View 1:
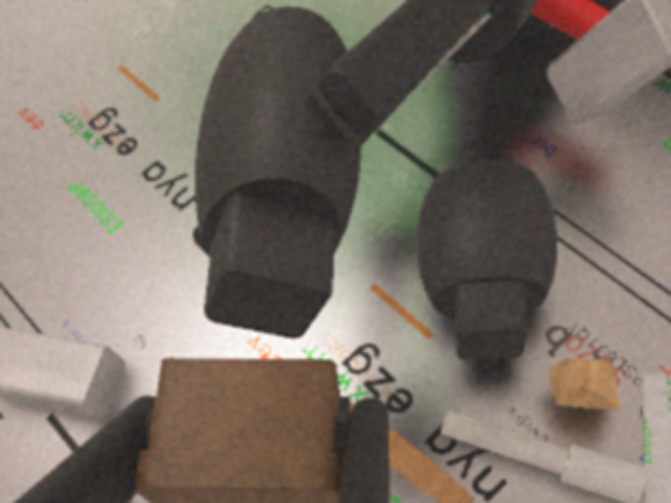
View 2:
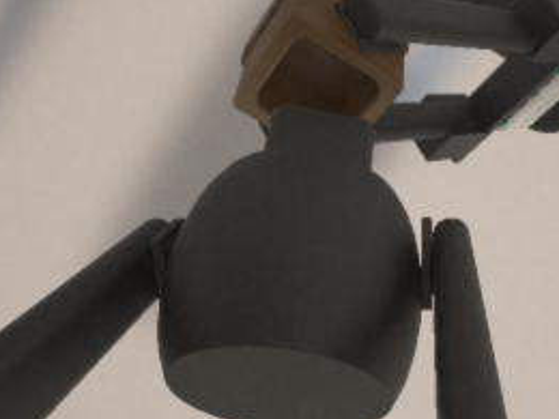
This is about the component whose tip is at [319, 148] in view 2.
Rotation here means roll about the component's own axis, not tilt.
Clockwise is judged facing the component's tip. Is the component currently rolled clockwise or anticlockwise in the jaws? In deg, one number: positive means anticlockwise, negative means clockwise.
14.3
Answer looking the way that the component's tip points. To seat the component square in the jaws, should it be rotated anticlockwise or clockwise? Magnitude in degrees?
anticlockwise, 14.3°
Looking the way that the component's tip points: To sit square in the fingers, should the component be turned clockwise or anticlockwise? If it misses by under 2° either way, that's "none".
anticlockwise
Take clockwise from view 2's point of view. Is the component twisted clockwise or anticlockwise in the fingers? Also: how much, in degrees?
clockwise, 14.3°
